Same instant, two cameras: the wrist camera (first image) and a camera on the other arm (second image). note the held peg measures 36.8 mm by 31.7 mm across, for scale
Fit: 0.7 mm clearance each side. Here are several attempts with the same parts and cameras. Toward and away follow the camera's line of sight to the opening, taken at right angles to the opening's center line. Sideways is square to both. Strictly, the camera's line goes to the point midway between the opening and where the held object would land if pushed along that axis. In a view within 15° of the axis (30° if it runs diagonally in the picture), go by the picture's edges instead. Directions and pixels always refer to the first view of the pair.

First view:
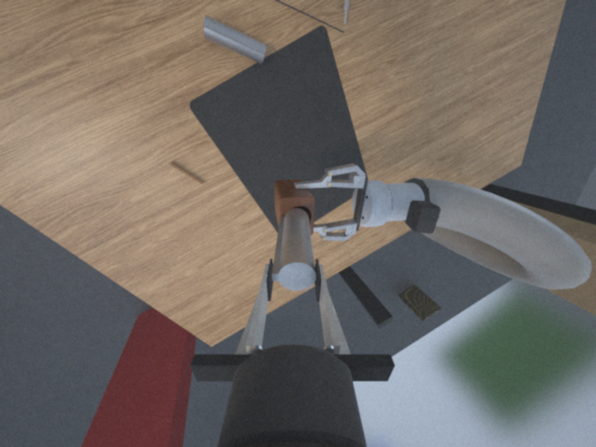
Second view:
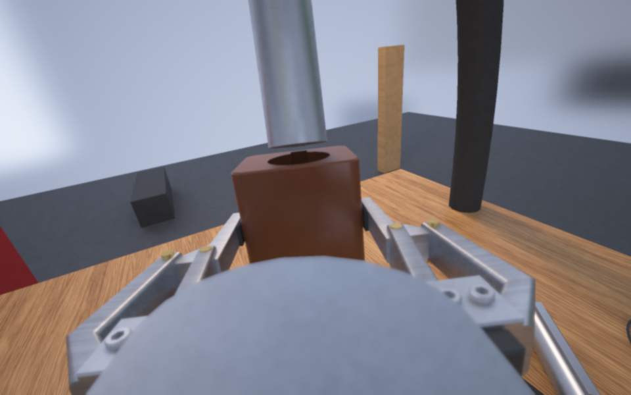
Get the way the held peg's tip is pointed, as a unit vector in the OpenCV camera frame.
[-0.01, -0.46, 0.89]

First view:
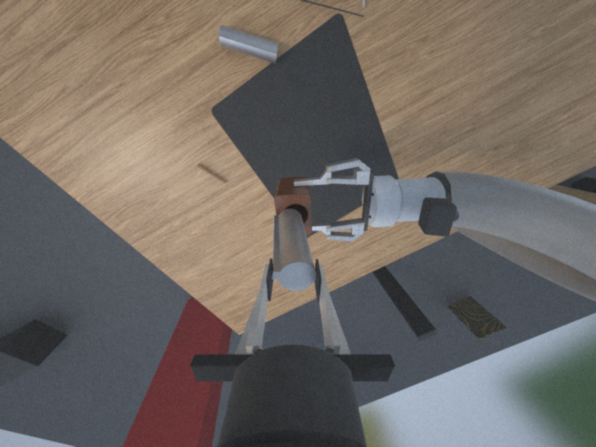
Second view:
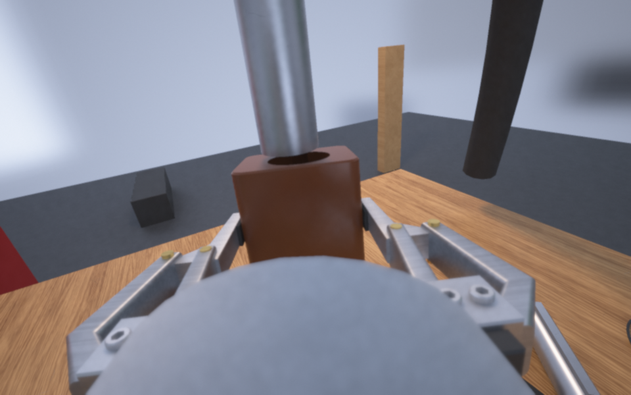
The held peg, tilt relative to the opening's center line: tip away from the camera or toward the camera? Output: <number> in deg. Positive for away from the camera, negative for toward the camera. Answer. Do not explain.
0
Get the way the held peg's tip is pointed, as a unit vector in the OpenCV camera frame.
[-0.10, -0.46, 0.89]
